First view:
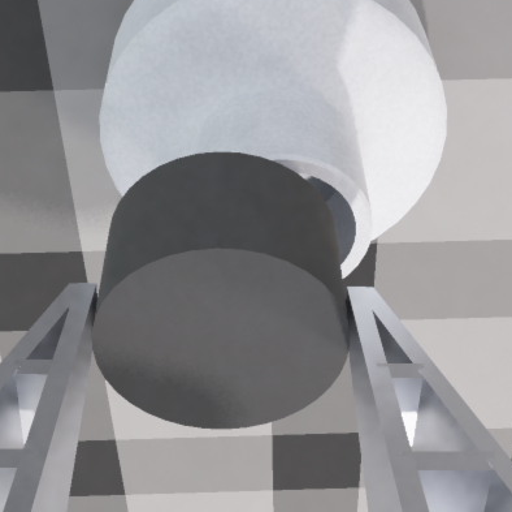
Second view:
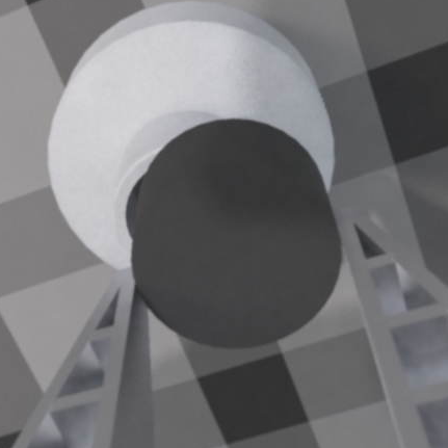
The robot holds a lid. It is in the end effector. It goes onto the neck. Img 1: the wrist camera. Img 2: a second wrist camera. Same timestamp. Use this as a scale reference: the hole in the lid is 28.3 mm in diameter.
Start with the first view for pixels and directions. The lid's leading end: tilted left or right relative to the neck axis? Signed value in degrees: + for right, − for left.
0

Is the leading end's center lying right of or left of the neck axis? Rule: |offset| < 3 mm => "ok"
left

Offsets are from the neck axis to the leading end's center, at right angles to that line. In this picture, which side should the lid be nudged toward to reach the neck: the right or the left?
It should be nudged toward the right.
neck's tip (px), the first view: (279, 233)
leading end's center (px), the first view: (223, 243)
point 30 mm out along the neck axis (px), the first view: (288, 398)
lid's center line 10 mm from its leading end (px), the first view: (222, 293)
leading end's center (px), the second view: (231, 207)
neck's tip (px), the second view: (188, 216)
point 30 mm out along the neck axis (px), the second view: (185, 304)
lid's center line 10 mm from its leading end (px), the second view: (233, 233)
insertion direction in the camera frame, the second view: [0.06, -0.47, 0.88]
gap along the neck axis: 2 mm
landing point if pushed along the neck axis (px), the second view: (231, 202)
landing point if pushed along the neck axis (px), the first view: (223, 234)
